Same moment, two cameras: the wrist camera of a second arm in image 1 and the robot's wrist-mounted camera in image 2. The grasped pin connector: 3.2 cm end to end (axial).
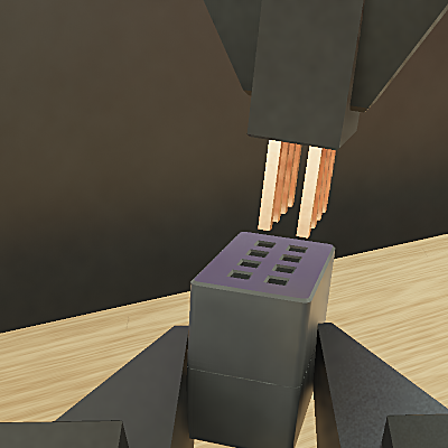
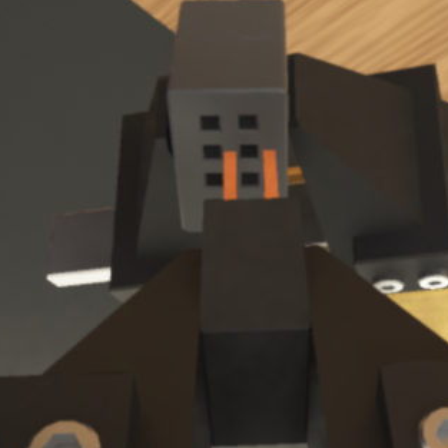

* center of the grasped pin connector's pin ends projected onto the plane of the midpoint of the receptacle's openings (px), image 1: (289, 264)
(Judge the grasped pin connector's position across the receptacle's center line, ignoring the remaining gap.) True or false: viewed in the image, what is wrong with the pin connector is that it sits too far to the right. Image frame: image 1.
True
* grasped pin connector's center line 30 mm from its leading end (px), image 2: (257, 380)
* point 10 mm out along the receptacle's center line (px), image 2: (228, 215)
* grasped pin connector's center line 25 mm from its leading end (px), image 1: (323, 24)
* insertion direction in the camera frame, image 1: [-0.08, 0.91, 0.40]
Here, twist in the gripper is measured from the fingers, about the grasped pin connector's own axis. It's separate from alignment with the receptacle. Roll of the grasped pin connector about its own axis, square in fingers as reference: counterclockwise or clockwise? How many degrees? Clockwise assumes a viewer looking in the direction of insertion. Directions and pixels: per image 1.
0°
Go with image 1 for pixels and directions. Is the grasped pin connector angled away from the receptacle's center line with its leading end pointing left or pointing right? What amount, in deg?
left, 2°
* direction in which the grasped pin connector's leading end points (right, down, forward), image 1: [-0.12, 0.91, 0.40]
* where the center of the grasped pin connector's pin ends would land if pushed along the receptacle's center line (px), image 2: (251, 167)
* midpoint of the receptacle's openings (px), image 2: (231, 167)
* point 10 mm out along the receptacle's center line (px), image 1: (276, 192)
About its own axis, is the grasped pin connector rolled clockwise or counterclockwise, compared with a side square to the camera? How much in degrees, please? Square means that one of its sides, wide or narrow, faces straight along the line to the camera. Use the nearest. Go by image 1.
clockwise, 9°
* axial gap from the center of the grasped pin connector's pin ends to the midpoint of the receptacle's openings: 6.7 mm
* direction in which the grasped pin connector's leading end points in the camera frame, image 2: [-0.03, -0.67, 0.74]
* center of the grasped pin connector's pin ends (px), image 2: (251, 199)
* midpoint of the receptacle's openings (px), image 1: (270, 260)
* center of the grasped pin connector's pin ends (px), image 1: (294, 219)
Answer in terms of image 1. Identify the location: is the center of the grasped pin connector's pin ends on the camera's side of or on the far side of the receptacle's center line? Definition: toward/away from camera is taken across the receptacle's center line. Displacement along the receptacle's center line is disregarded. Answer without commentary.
camera's side
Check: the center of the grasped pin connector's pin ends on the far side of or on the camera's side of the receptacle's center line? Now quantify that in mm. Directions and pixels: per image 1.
camera's side, 0.7 mm
